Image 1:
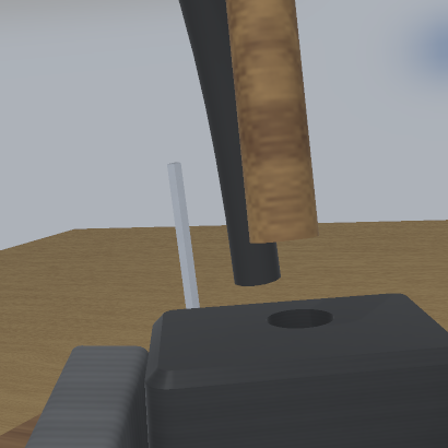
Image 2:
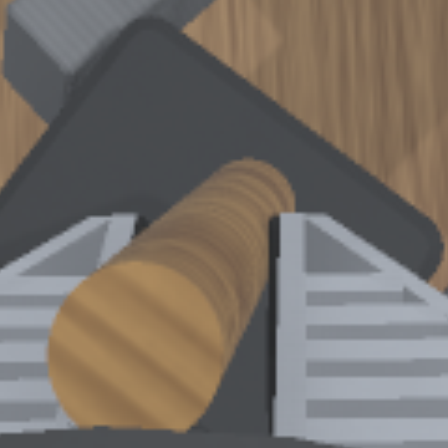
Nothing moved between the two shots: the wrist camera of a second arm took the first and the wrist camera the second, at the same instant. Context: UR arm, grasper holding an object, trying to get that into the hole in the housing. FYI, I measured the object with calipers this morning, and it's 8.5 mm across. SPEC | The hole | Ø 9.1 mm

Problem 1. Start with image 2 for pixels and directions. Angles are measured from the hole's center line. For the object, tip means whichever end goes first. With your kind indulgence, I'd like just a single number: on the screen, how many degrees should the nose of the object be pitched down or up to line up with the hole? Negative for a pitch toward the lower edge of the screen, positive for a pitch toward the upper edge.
-8°
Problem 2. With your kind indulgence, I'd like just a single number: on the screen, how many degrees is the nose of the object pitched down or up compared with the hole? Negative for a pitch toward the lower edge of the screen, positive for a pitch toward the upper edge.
+8°
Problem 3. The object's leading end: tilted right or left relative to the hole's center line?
right
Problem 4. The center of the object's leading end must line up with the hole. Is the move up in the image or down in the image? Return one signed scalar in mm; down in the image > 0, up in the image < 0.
5.0
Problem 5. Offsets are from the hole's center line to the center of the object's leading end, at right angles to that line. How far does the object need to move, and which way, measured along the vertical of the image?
5.0 mm toward the bottom
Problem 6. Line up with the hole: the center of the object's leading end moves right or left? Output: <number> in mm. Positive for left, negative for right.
7.0
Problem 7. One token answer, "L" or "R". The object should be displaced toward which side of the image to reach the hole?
L
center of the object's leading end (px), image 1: [284, 239]
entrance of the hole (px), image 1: [300, 318]
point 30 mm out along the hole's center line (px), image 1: [291, 93]
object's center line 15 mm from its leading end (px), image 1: [272, 116]
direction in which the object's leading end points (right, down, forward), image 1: [0.10, 0.99, -0.02]
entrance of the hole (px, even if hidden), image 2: [177, 269]
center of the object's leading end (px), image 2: [247, 208]
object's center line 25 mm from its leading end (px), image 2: [223, 240]
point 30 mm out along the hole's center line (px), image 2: [150, 265]
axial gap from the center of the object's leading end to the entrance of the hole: 12.4 mm
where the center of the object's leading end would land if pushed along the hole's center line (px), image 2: [251, 214]
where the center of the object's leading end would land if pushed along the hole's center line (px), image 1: [288, 338]
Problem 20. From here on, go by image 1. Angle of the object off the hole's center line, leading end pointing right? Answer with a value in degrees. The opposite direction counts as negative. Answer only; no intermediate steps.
4
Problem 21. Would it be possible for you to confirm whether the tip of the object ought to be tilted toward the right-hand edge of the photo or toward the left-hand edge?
It ought to be tilted toward the left-hand edge.
